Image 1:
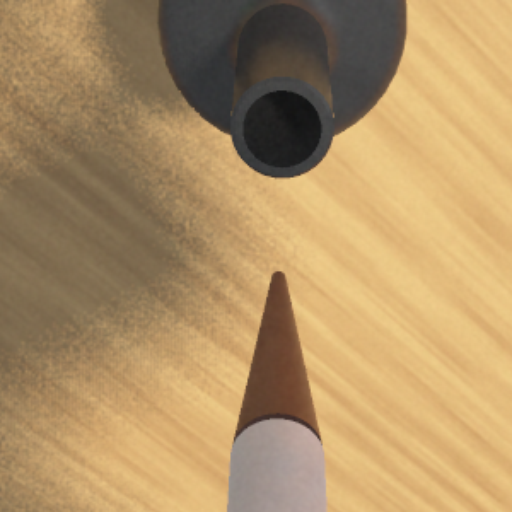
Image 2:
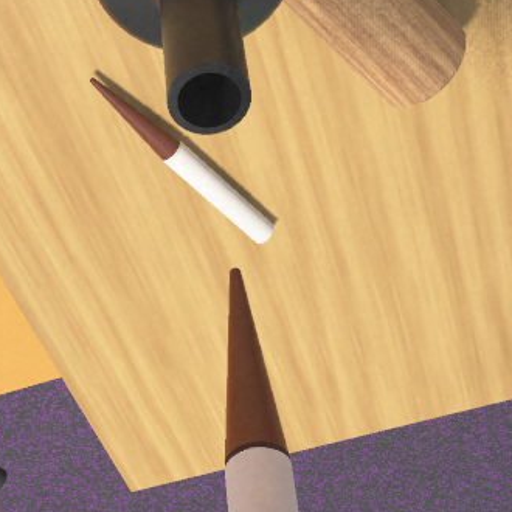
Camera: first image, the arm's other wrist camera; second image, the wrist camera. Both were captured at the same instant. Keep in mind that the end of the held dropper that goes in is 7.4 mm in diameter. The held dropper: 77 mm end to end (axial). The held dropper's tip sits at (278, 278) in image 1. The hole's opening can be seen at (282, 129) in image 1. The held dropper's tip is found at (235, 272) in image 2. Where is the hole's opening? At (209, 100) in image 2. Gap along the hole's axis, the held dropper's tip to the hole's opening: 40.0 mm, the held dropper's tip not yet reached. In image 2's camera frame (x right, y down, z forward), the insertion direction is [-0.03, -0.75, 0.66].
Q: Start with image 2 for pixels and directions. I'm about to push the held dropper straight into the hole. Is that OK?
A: Yes. It's lined up and straight, so slide it straight in.
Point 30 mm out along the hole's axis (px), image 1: (281, 228)
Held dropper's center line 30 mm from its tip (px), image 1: (277, 438)
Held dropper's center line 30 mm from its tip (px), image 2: (255, 448)
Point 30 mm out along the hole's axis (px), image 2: (223, 227)
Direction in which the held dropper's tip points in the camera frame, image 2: [-0.03, -0.75, 0.66]
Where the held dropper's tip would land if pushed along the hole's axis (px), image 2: (214, 96)
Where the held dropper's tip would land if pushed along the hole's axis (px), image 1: (279, 137)
